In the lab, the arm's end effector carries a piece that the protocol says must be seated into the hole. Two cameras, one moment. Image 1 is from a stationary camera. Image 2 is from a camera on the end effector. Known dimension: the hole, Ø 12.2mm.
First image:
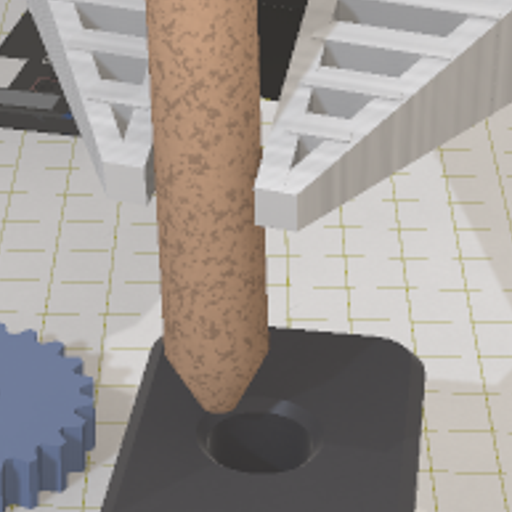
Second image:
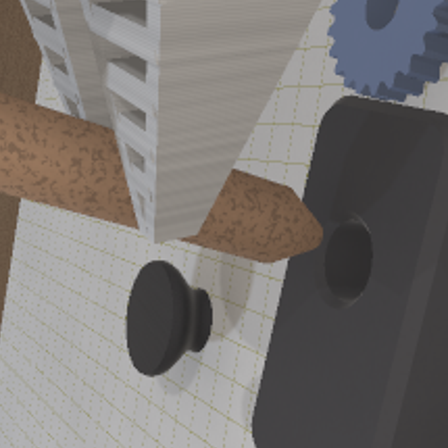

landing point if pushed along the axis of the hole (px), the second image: [326, 237]
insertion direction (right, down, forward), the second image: [0.84, 0.13, 0.53]
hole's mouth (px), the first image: [260, 434]
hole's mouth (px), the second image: [341, 259]
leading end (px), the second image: [315, 236]
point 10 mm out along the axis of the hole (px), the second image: [285, 253]

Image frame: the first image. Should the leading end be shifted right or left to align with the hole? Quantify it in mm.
right, 5 mm

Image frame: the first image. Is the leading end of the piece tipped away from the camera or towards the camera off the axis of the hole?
towards

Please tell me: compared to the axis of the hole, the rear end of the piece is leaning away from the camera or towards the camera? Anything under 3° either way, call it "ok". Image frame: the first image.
away

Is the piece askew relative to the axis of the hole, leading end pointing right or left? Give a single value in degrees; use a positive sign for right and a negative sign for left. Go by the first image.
+3

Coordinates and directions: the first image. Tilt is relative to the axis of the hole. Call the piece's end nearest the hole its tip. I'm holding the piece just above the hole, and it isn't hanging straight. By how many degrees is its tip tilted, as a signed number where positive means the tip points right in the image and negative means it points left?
3°
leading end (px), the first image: [219, 405]
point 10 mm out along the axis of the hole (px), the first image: [262, 361]
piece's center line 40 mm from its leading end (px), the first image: [204, 74]
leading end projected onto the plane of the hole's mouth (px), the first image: [218, 419]

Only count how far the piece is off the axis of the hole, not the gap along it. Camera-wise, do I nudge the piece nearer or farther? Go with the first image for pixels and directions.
nearer
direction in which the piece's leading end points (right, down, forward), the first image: [0.04, 0.95, 0.31]
